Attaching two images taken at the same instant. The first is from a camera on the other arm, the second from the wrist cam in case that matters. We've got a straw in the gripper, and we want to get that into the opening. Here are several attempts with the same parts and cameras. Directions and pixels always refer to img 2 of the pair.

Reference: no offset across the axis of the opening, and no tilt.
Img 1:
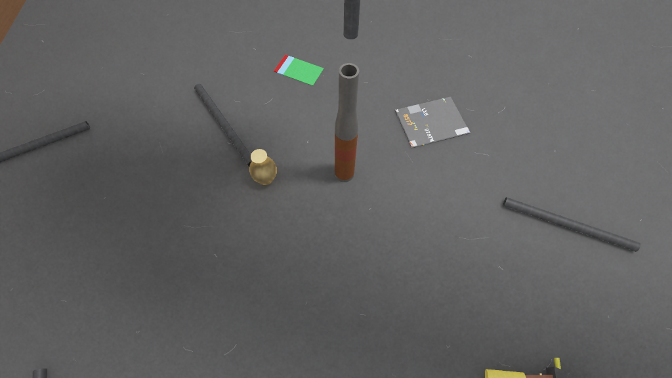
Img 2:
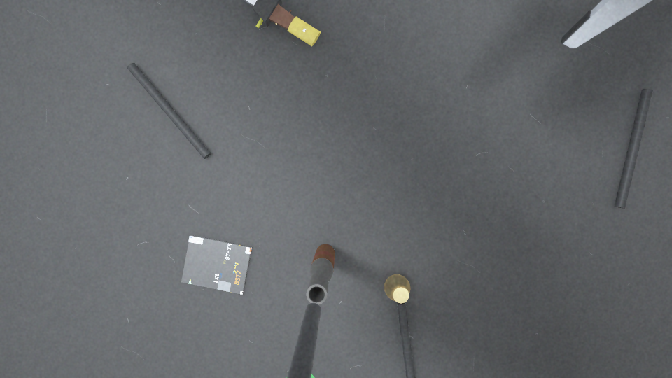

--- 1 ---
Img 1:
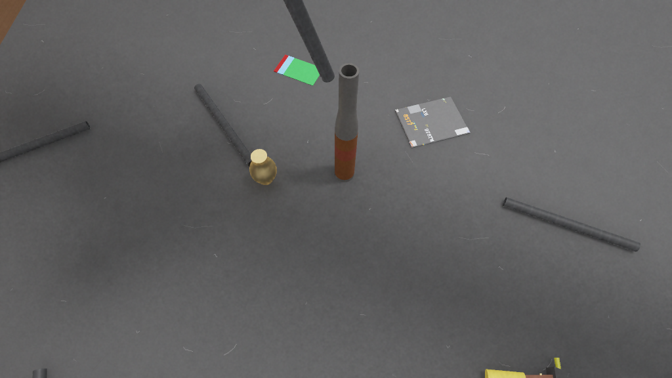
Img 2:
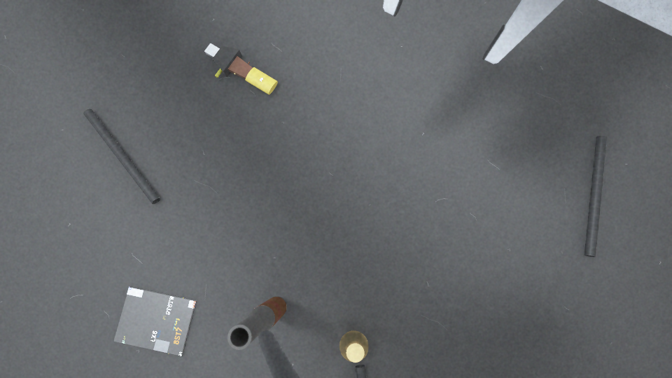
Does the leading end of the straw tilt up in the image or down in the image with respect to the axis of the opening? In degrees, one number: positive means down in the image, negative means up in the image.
-1

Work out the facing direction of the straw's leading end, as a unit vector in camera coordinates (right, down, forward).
[-0.28, 0.15, 0.95]

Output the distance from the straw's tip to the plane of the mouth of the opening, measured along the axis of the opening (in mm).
1.2 mm

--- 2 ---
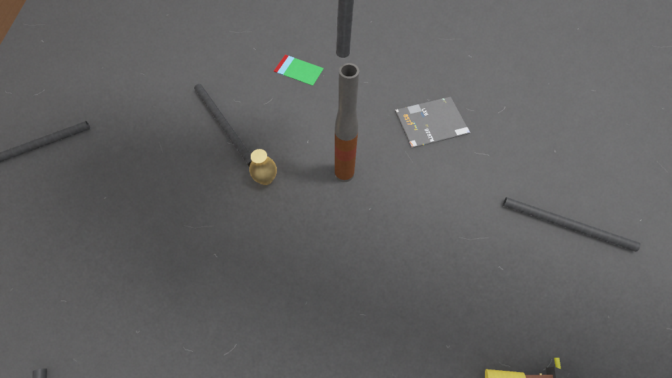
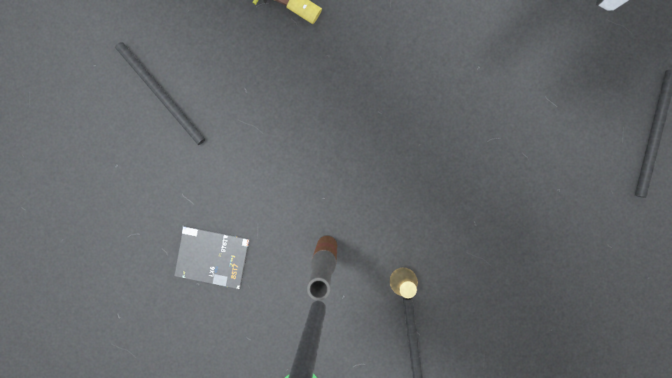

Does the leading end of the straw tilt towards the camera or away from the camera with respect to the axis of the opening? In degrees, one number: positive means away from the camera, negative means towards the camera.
0

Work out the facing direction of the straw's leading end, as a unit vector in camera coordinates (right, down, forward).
[0.05, -0.04, 1.00]

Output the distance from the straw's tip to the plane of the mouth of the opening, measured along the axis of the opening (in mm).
7.1 mm
